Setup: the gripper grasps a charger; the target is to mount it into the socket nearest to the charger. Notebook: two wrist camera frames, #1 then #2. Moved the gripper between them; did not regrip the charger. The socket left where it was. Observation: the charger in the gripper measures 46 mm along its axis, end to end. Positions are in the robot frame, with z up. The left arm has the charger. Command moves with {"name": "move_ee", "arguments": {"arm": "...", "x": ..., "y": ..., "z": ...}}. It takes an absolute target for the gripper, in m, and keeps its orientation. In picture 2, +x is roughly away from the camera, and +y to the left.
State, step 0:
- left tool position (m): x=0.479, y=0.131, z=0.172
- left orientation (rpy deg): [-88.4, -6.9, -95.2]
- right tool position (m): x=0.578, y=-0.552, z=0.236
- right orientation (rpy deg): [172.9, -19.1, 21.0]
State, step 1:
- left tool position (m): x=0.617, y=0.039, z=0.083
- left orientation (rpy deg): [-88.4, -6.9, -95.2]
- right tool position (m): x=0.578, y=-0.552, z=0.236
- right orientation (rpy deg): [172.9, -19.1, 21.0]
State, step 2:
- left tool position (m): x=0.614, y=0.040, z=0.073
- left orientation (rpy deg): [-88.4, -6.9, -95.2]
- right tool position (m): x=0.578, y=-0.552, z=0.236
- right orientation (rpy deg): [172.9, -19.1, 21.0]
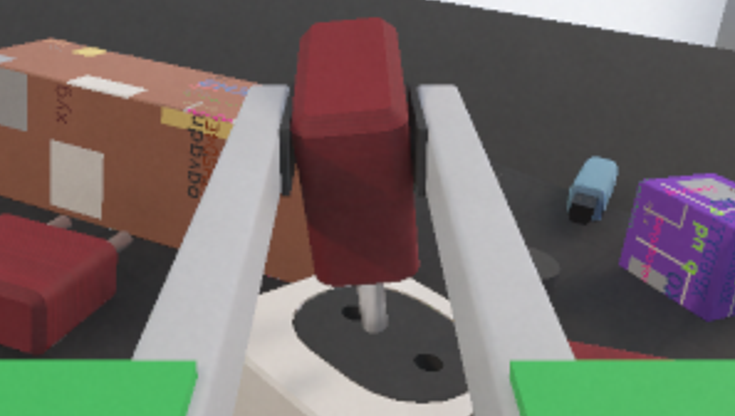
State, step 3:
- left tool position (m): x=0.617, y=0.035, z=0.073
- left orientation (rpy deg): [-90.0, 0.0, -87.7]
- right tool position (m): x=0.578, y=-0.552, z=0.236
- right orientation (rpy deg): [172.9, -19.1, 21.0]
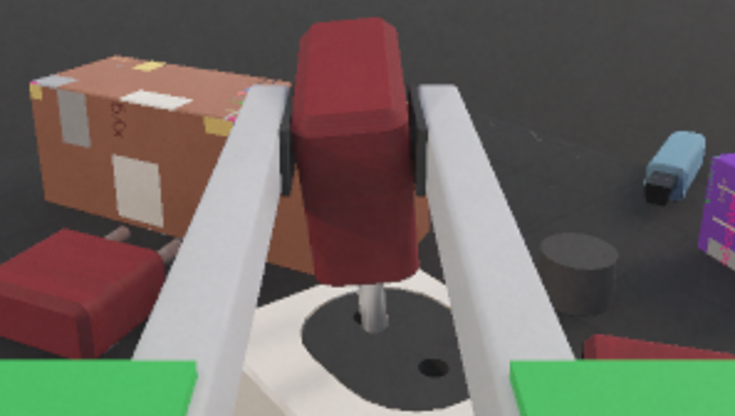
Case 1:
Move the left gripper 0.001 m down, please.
{"name": "move_ee", "arguments": {"arm": "left", "x": 0.617, "y": 0.035, "z": 0.072}}
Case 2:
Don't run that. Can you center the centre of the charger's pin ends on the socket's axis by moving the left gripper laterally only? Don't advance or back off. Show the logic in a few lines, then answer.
Now at x=0.617, y=0.035, z=0.073
Move by x=-0.004, y=-0.005, z=0.000
x: 0.617 - 0.004 = 0.613
y: 0.035 - 0.005 = 0.030
z: 0.073 + 0.000 = 0.073
Answer: {"name": "move_ee", "arguments": {"arm": "left", "x": 0.613, "y": 0.030, "z": 0.073}}
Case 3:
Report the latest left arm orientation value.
[-90.0, 0.0, -87.7]
